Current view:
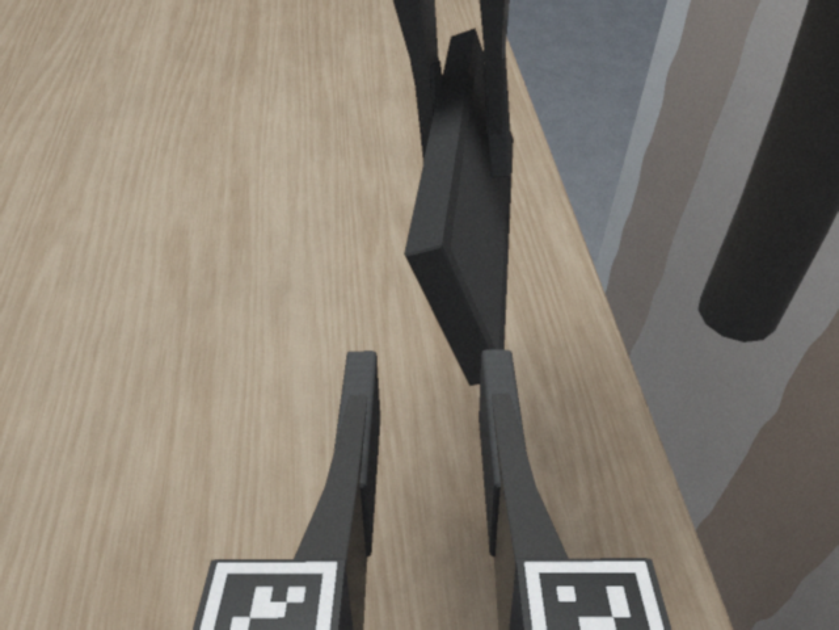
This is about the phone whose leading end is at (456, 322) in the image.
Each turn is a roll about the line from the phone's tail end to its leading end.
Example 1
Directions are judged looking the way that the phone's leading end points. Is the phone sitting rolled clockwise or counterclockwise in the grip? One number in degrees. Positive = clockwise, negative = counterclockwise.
13
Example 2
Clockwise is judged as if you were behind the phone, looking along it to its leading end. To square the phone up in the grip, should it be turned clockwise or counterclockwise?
Counterclockwise
